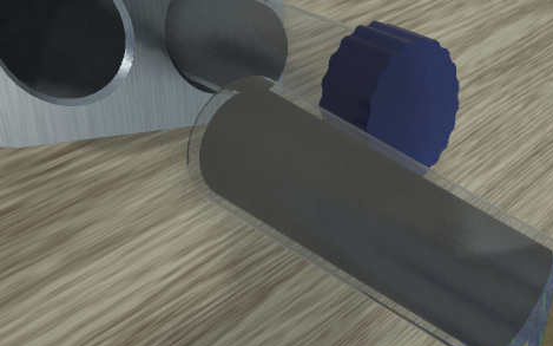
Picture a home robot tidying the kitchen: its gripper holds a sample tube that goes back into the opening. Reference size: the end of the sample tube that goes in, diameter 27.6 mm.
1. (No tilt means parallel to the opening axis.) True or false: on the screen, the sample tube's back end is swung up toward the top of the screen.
False
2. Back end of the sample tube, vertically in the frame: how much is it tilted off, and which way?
5.5°, down
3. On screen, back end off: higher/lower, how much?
Lower, 5.5°
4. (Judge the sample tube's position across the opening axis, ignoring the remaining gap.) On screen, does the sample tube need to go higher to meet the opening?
Yes
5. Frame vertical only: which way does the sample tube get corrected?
Toward the top
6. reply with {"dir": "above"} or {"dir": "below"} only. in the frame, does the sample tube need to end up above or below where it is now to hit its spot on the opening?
{"dir": "above"}
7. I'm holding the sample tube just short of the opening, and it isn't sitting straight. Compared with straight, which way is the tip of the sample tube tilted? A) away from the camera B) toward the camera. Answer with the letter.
B
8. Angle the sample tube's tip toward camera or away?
away
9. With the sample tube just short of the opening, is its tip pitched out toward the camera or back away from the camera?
Out toward the camera
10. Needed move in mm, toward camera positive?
1.3 mm
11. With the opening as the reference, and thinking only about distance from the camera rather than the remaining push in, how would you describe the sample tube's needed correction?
Closer to the camera
